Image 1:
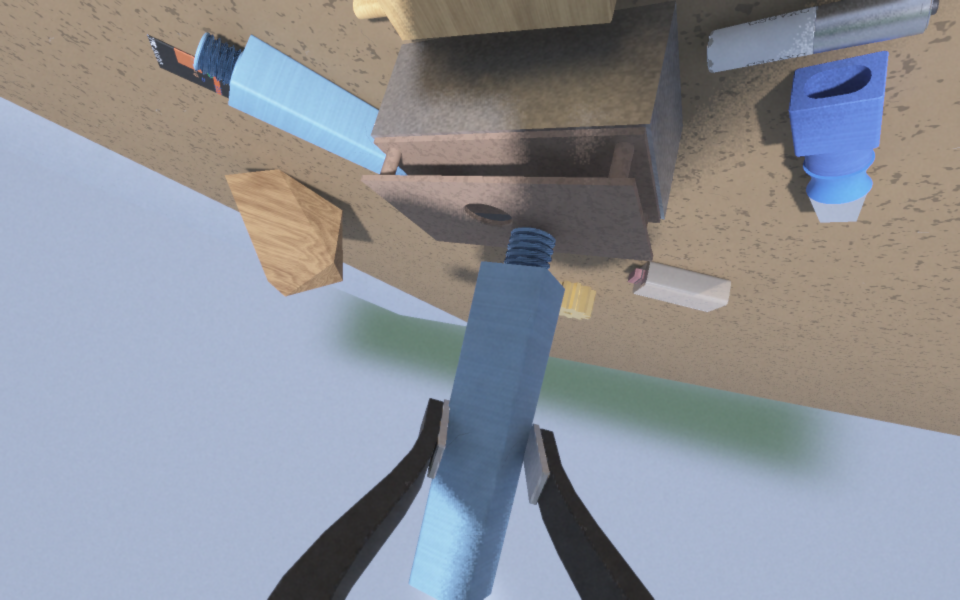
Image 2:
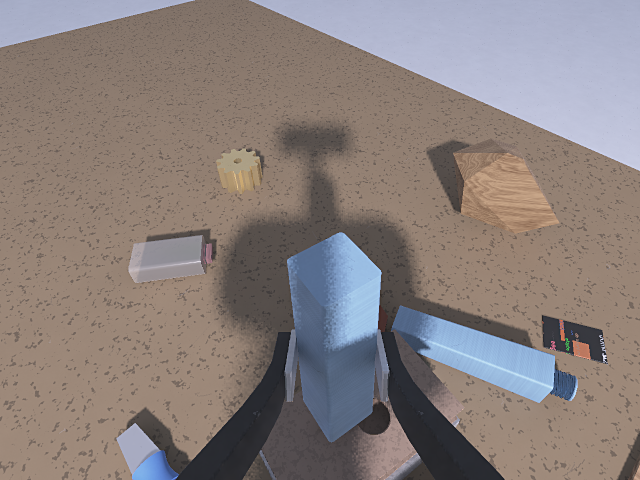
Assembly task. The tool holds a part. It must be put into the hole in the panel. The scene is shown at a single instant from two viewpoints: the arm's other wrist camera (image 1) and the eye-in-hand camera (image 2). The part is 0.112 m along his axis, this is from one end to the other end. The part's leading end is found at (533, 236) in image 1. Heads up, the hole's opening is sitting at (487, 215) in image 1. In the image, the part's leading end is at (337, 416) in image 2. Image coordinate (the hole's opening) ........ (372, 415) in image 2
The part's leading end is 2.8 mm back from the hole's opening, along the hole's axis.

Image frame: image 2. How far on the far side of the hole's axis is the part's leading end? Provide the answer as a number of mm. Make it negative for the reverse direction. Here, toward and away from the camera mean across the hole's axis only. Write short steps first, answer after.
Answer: Image 2: tip at (337, 416), hole at (372, 415)
Image 1: tip at (533, 236), hole at (487, 215)
Let g be the gap along the axis, d the offset away from image 2's camera, and s the offset to the right in image 2
s ≈ -16.3 mm
In image 2 it looks -4.7 mm out along the axis: 0.34 g + 0.94 d + 0.11 s = -4.7
In image 1 it looks 2.4 mm out along the axis: 0.93 g + 0.36 d - 0.08 s = 2.4
Solving: g = 2.8 mm, d = -4.1 mm
Answer: -4.1
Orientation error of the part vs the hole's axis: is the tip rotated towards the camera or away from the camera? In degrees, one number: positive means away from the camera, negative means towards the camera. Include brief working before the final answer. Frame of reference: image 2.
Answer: If it were straight, the part would be seen about 19° from end-on
It's seen about 19° from end-on
Its back end leans 19 - 19 = 0°
Answer: 0
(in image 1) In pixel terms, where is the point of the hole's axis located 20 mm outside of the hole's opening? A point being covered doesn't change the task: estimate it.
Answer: (472, 270)
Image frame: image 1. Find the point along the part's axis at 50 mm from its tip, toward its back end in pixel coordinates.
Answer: (499, 381)
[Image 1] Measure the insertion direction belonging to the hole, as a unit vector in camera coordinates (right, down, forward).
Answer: [0.26, -0.95, 0.19]
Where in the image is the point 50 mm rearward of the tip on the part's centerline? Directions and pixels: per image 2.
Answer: (336, 368)
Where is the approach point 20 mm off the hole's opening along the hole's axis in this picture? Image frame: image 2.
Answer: (375, 398)
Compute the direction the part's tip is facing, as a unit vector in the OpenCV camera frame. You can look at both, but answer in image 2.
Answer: [0.03, 0.70, 0.72]
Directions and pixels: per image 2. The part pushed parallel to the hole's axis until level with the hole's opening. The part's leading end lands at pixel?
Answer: (337, 418)
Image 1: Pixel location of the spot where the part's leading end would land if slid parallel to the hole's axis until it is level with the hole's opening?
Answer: (535, 228)
